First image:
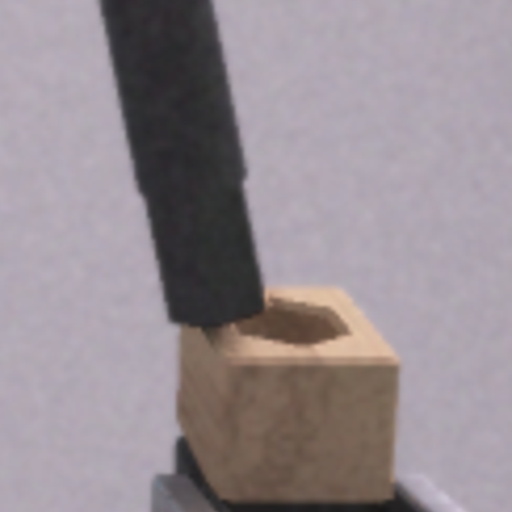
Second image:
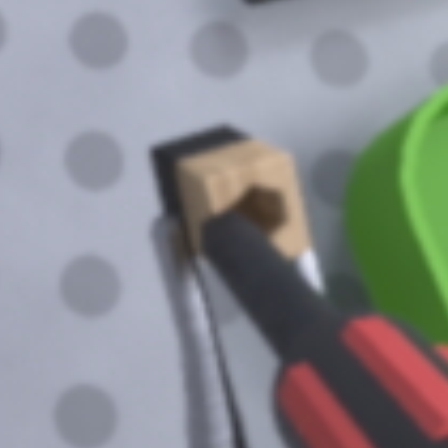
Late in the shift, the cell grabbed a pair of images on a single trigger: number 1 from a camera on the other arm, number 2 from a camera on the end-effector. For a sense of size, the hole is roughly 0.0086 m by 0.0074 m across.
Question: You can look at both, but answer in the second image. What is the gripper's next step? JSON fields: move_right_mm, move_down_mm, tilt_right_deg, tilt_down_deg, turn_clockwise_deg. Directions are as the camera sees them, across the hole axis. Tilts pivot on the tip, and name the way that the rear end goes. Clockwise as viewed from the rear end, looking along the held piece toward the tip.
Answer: {"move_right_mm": 5.0, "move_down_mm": -2.2, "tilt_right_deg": 13, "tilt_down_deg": 4, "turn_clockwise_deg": -14}
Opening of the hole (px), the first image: [286, 320]
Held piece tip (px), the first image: [218, 313]
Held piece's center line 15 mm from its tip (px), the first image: [179, 117]
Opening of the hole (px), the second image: [258, 216]
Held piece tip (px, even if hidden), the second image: [226, 236]
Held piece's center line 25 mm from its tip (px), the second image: [258, 275]
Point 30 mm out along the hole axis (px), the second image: [357, 276]
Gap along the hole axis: 0.1 cm
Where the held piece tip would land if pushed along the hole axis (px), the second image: [223, 234]
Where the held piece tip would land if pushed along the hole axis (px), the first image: [218, 325]
